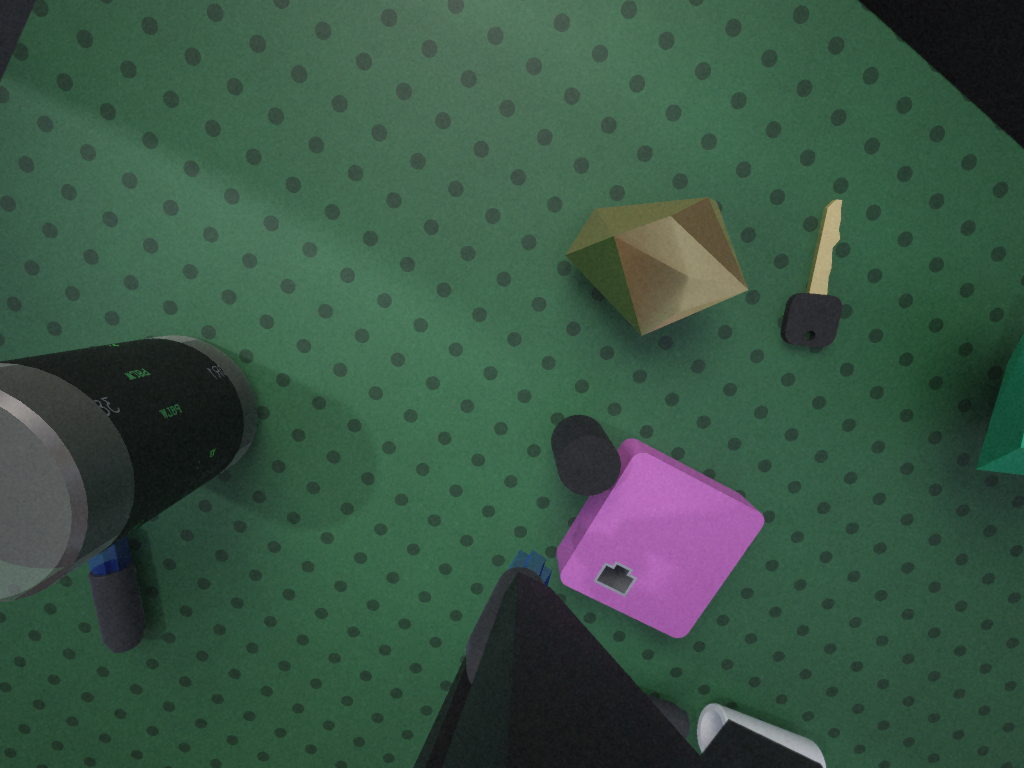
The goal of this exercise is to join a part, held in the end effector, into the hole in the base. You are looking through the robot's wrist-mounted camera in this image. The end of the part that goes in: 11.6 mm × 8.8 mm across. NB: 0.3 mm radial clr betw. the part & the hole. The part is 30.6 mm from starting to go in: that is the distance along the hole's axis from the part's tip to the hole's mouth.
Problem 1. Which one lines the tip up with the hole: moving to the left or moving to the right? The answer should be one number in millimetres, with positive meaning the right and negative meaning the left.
+27.4
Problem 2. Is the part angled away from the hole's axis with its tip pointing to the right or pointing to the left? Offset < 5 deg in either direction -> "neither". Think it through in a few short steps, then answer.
Tip at [530, 567]
10 mm back along its center line: [524, 582]
If it were straight, that would be at [532, 587]
The difference has a component of 6.0 px to the left
At about 3.43 px/mm, that's 6.0 / 3.43 = 1.7 mm
Its tail end leans asin(1.7 / 10) = 10° that way, so its tip points to the right
=> right
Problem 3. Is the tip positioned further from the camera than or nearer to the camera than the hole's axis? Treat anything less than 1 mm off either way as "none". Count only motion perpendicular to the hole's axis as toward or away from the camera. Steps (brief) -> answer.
Tip at [530, 567], hole at [615, 579]
Gap along the axis ≈ 30.6 mm
Pushed straight in, it lands at [527, 520]
Its miss has a component of 76.4 px nearer to the camera
Scale that way ≈ 2.4 px/mm
Offset = 76.4 / 2.4 = 31.8 mm
=> nearer
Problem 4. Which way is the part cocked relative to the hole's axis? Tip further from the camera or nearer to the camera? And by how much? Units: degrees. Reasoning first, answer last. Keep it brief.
Tip at [530, 567]
10 mm back along its center line: [524, 582]
If it were straight, that would be at [532, 587]
The difference has a component of 5.6 px nearer to the camera
At about 3.08 px/mm, that's 5.6 / 3.08 = 1.8 mm
Its tail end leans asin(1.8 / 10) = 10° that way, so its tip points further from the camera
=> 10 deg further
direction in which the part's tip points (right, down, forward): [0.21, -0.07, 0.98]
